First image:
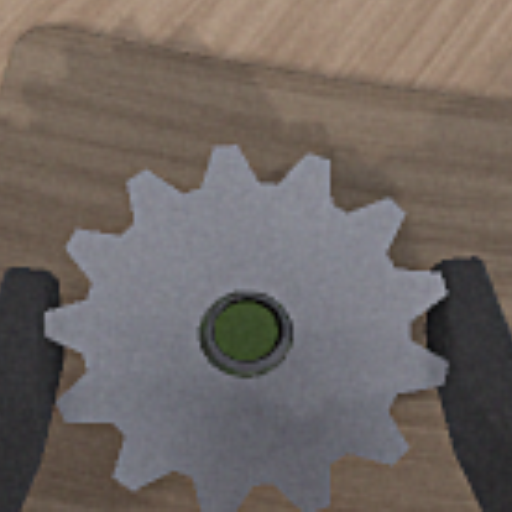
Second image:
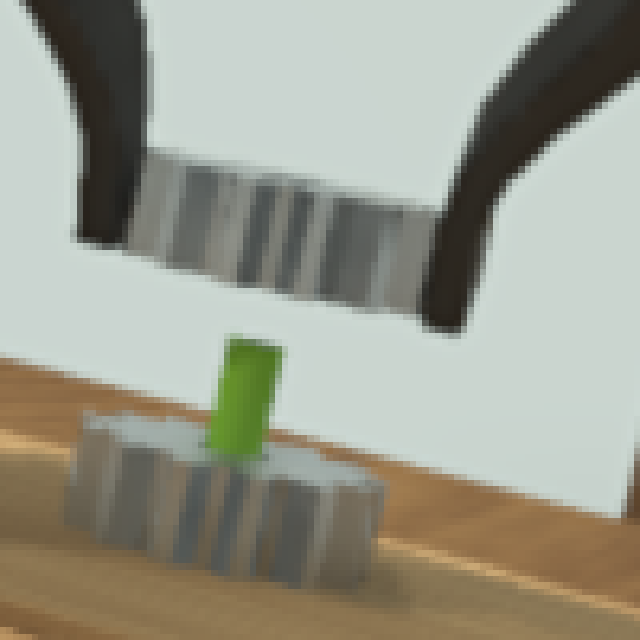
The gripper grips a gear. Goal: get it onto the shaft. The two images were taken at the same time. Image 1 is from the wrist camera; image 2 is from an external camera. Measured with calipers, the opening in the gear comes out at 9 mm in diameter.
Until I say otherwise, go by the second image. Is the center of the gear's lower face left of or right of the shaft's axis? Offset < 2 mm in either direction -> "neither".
neither
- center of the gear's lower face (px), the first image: (248, 332)
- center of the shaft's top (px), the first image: (245, 331)
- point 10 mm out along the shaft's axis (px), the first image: (244, 332)
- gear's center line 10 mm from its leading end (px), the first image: (246, 333)
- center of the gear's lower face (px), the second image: (273, 281)
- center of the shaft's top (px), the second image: (256, 343)
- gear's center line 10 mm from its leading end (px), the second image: (291, 201)
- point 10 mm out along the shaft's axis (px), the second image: (274, 264)
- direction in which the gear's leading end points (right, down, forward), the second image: [-0.20, 0.97, 0.11]
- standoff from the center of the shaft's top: 7.9 mm
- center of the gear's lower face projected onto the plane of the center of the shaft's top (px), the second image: (260, 343)
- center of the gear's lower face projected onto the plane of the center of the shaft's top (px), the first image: (249, 331)
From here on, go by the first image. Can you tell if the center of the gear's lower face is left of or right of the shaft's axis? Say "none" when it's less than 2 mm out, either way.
none
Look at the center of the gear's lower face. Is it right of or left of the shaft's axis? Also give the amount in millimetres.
0.4 mm right
